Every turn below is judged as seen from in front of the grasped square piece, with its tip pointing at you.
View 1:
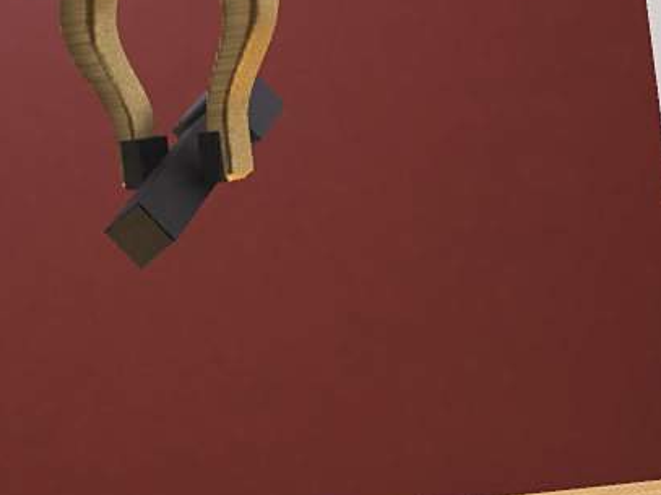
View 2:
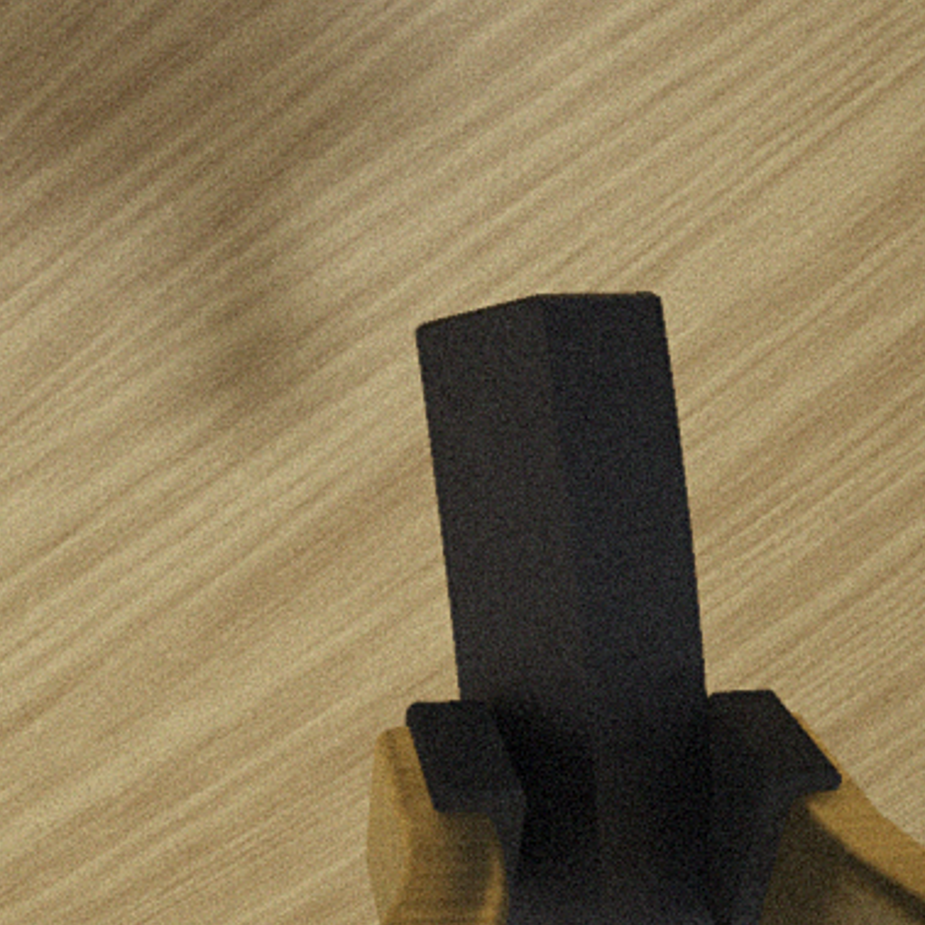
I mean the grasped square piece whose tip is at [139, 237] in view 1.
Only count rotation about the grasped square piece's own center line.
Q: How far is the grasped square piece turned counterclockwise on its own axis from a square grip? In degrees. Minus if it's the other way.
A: 30.1
